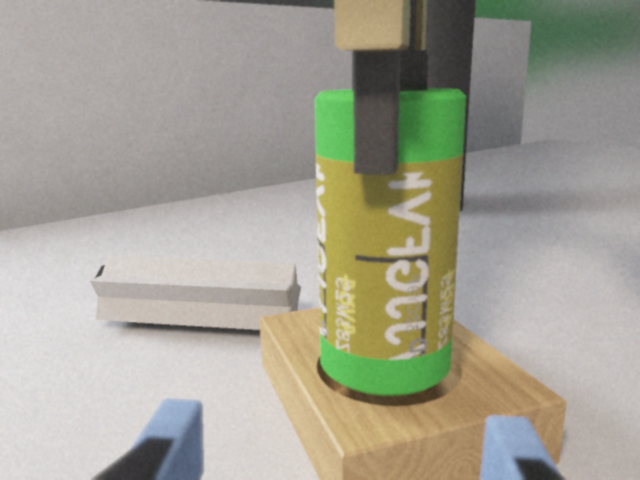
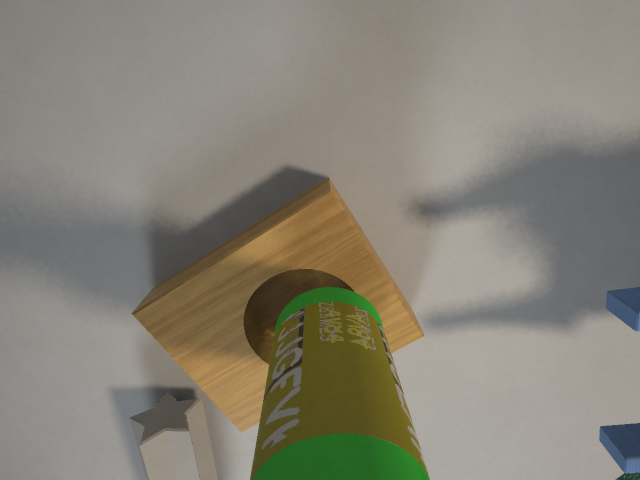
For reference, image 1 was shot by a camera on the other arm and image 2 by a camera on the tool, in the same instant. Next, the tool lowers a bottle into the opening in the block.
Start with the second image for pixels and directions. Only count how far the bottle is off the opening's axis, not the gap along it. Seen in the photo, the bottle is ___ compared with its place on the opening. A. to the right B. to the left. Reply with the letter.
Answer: A

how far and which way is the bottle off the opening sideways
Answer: 11 mm right

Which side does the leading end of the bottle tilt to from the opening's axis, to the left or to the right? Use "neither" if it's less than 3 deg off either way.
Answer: neither

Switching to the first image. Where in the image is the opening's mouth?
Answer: [388, 364]

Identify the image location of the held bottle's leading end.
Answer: [384, 362]

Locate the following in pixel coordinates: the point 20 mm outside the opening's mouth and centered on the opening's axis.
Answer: [389, 318]

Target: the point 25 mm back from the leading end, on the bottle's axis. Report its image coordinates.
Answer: [385, 300]

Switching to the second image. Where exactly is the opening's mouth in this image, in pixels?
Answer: [304, 324]

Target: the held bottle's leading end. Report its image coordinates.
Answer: [329, 333]

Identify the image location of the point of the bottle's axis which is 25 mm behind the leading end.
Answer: [331, 369]

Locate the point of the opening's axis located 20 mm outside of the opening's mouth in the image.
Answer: [303, 350]

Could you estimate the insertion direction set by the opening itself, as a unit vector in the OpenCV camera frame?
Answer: [-0.02, -0.34, 0.94]

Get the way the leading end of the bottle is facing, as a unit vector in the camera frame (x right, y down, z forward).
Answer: [-0.02, -0.34, 0.94]

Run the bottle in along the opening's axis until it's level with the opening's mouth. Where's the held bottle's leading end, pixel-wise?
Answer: [328, 324]

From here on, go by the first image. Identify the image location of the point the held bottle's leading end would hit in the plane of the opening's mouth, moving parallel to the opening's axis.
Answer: [384, 379]

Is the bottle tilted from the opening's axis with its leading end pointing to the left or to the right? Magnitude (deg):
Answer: 0 deg
